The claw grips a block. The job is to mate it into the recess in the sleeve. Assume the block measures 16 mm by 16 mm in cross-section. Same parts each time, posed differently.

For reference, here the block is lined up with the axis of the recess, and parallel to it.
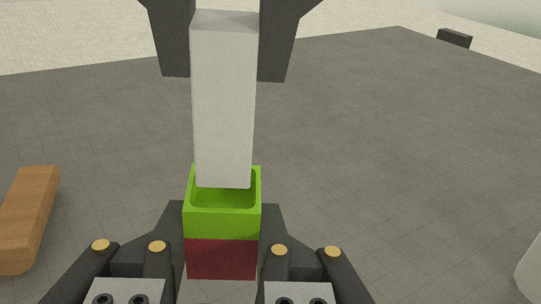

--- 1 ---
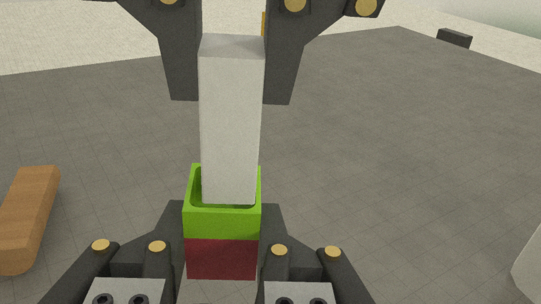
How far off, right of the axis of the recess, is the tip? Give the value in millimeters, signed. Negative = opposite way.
2

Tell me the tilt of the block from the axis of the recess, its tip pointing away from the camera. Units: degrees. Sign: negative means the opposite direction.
0

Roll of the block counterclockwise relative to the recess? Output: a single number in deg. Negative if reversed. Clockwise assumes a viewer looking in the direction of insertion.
1

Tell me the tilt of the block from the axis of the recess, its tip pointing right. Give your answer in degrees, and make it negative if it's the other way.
0

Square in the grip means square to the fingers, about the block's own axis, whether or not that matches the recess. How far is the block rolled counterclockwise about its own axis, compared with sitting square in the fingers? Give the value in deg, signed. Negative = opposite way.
0

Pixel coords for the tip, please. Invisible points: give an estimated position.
[229, 186]

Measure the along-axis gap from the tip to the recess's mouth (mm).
0

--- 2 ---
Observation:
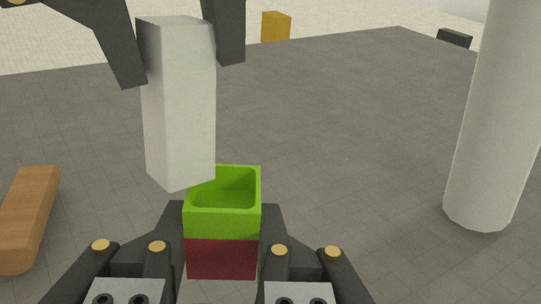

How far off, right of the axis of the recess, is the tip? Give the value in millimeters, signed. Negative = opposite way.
-13

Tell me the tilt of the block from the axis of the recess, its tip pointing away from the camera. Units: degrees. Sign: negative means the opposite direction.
-10

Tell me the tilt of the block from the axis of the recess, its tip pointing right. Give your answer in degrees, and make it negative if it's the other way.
-1

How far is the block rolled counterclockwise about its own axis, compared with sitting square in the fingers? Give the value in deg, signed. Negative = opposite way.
19

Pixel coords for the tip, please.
[180, 174]

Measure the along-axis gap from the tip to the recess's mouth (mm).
3

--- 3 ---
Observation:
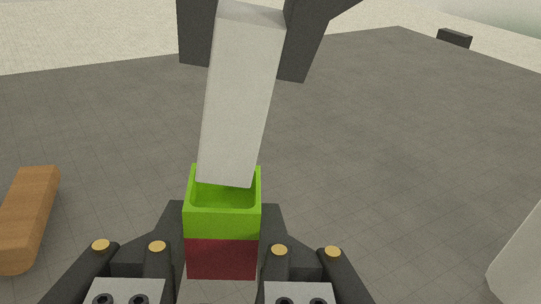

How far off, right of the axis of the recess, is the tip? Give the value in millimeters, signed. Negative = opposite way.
0

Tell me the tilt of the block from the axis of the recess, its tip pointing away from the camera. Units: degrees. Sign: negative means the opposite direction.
0

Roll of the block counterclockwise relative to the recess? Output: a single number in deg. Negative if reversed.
1

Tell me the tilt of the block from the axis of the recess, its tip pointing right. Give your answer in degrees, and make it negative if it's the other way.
-7

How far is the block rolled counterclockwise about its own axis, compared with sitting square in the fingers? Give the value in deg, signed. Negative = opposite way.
0

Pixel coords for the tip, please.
[224, 167]

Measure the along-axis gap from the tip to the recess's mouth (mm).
9

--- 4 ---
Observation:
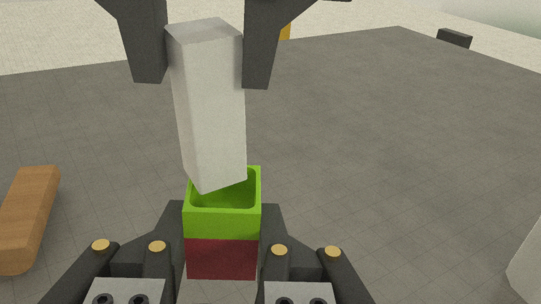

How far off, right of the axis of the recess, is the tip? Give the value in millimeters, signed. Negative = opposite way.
-3

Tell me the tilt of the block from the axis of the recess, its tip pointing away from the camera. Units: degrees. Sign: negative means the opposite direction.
0

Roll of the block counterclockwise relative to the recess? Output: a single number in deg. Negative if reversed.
28

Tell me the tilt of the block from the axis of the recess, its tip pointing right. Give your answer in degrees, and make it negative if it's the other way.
4

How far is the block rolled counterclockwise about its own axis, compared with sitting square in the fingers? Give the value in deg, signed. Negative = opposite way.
28

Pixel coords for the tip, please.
[214, 172]

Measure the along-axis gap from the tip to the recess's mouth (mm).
2

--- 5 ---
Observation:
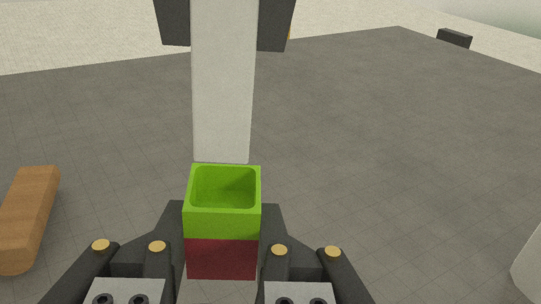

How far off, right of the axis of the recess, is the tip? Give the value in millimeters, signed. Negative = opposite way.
-1

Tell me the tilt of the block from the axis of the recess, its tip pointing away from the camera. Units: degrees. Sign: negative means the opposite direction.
-1

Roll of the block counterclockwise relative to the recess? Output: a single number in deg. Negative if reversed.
0

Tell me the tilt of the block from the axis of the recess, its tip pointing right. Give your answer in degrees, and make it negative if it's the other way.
-1

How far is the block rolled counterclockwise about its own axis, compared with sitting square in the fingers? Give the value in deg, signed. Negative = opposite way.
0

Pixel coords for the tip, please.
[222, 147]

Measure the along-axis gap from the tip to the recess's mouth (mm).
12

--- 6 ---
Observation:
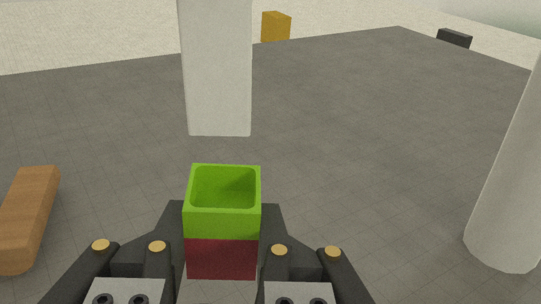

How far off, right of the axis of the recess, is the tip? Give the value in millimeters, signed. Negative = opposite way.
-1

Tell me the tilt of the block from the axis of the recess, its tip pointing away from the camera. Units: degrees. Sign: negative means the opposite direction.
-2

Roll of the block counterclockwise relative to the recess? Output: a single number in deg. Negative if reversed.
0

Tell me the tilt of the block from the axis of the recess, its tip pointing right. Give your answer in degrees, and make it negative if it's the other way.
2

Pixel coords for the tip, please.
[221, 120]

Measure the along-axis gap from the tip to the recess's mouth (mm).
26

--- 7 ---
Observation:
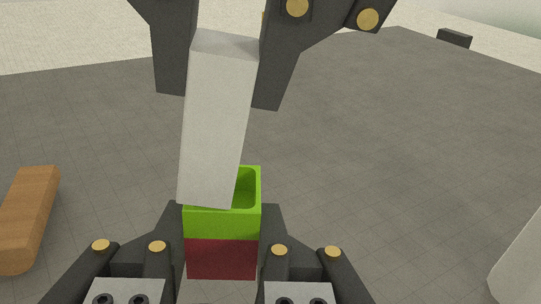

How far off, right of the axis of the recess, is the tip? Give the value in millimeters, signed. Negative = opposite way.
-6

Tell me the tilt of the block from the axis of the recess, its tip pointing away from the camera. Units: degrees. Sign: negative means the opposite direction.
0

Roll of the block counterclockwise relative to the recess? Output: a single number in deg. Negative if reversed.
0

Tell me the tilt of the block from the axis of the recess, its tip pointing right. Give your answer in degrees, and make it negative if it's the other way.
-7

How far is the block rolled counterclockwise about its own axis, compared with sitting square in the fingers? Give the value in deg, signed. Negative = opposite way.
0

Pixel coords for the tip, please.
[205, 188]

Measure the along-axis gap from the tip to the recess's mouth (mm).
2
